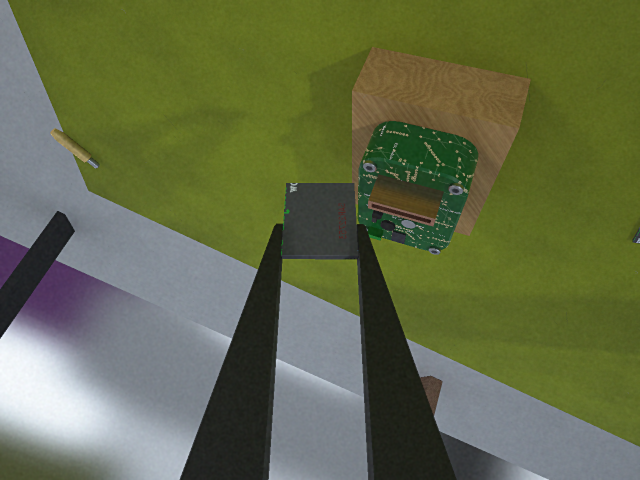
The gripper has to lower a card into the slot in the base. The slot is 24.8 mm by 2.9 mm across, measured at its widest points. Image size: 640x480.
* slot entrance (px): (400, 213)
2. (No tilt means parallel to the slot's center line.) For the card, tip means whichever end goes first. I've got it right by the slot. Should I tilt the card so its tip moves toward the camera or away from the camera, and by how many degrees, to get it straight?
Tip toward the camera, 15°
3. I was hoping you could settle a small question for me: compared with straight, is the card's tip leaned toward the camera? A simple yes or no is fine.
No
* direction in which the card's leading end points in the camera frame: [0.00, -0.78, 0.62]
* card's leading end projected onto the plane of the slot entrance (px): (334, 153)
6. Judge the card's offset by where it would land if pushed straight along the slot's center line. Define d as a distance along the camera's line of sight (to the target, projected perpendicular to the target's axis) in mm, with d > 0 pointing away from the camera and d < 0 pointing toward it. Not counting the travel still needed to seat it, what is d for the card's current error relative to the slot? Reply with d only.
-22
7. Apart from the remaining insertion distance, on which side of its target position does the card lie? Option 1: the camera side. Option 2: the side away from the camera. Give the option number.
1
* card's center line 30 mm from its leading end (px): (319, 252)
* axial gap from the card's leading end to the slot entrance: 15 mm
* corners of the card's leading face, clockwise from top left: (286, 182), (354, 182), (353, 187), (286, 186)
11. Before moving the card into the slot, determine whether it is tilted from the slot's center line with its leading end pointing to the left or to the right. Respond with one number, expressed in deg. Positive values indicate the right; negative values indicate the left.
-18
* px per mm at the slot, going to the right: 2.5
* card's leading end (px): (320, 184)
